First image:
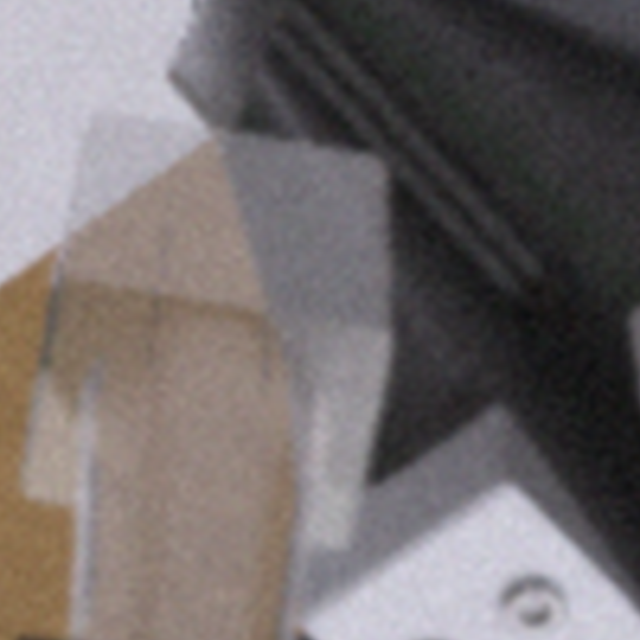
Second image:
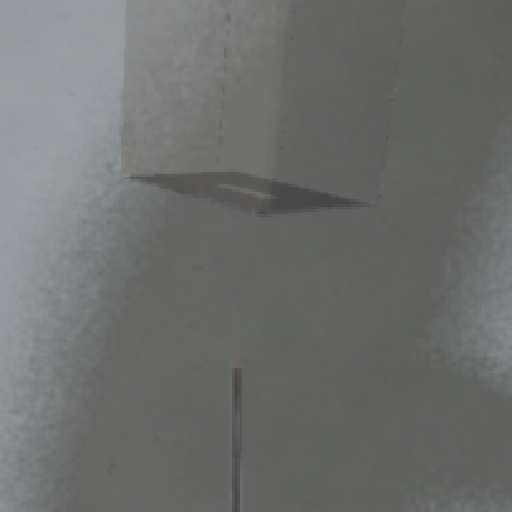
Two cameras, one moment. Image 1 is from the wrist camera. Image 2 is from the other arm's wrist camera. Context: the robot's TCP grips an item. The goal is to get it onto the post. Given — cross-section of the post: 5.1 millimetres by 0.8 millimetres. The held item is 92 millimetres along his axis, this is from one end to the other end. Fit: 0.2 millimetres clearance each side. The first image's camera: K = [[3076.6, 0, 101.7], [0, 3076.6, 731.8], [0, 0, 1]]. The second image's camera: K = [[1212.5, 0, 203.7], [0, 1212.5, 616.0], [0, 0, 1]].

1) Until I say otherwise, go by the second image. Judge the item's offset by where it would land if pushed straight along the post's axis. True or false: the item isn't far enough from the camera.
True
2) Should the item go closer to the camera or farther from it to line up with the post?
Farther
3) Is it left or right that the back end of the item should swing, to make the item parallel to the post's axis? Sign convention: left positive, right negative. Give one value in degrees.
4.4
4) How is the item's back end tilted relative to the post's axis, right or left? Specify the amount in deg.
Right, 4.4 degrees
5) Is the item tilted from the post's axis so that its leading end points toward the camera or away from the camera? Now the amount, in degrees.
Away, 3.6 degrees
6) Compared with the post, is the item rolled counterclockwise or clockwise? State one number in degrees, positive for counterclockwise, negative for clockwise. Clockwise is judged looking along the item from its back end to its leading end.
40.8
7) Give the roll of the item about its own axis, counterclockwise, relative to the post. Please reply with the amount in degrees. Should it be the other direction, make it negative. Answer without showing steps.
40.8
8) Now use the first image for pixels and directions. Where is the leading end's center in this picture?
(220, 232)
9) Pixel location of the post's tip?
(197, 105)
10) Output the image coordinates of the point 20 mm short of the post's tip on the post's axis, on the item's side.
(139, 239)
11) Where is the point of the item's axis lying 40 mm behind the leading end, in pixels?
(185, 600)
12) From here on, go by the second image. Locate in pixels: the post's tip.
(235, 360)
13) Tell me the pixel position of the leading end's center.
(246, 191)
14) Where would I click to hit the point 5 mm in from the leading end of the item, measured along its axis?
(252, 110)
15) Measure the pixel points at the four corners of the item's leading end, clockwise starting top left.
(115, 175), (234, 169), (383, 206), (260, 217)
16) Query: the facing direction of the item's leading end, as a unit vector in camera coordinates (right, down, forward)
[-0.07, 0.88, 0.47]
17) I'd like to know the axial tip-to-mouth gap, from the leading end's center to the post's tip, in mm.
12.3 mm
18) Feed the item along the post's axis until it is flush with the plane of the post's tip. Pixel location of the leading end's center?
(245, 372)
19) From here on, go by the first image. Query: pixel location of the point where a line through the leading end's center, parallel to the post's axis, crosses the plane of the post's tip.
(251, 150)
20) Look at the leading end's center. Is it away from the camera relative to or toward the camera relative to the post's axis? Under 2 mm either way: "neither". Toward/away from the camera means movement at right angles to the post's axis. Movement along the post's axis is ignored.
neither
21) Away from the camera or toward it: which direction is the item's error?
Away from the camera.
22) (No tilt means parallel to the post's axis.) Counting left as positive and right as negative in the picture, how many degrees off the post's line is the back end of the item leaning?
-5.3°
